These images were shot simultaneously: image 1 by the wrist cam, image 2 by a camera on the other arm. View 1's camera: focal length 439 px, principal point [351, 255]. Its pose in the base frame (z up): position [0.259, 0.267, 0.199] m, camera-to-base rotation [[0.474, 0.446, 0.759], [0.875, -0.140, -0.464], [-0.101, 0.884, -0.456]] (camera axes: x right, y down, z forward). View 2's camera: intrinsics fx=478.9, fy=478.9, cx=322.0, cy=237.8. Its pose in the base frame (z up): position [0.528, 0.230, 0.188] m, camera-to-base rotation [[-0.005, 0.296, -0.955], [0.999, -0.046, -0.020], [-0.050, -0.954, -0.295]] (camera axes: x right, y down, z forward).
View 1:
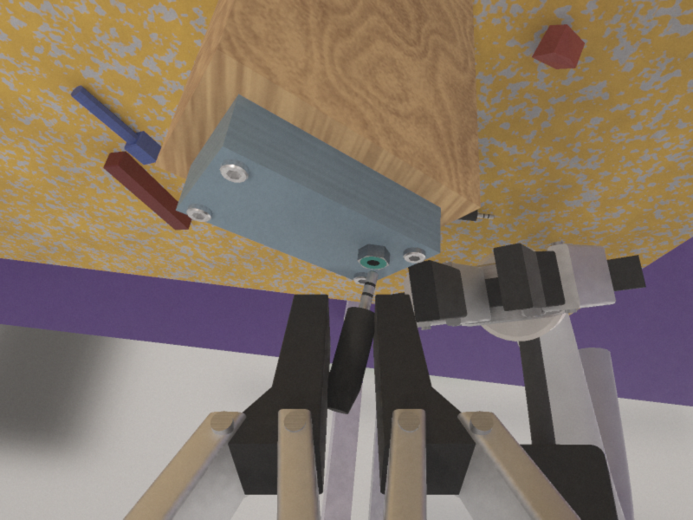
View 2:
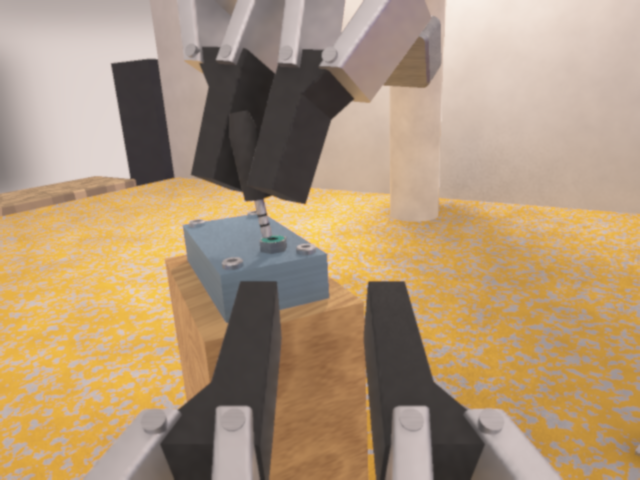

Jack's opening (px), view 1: [373, 262]
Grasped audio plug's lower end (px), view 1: [373, 272]
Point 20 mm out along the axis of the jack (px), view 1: [367, 324]
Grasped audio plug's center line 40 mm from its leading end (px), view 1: [339, 400]
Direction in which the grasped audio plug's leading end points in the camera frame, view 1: [0.25, -0.87, 0.43]
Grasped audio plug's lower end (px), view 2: [267, 237]
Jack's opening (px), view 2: [272, 238]
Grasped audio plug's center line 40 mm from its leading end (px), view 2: [241, 120]
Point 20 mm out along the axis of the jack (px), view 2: [268, 183]
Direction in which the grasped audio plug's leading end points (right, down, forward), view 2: [0.19, 0.95, 0.23]
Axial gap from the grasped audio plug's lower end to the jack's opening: 1.6 mm
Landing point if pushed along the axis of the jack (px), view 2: [267, 241]
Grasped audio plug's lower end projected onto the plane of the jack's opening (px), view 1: [373, 267]
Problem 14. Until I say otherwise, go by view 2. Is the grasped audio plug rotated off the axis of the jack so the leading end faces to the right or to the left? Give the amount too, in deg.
Right, 8°
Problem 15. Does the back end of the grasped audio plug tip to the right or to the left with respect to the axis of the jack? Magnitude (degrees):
Left, 8°
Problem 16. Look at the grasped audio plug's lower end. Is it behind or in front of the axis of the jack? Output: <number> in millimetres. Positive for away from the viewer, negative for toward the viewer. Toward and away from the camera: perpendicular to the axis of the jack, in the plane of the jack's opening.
-3.0
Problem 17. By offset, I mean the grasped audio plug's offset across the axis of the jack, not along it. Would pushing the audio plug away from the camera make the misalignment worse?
No
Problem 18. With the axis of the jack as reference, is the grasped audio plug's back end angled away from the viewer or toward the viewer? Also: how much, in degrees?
Away, 5°
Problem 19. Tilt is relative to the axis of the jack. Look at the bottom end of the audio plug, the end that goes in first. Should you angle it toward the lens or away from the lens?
away
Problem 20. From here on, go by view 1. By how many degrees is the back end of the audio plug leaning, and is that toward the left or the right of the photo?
9°, toward the left.
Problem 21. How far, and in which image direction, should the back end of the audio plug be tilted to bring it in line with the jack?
9° to the right
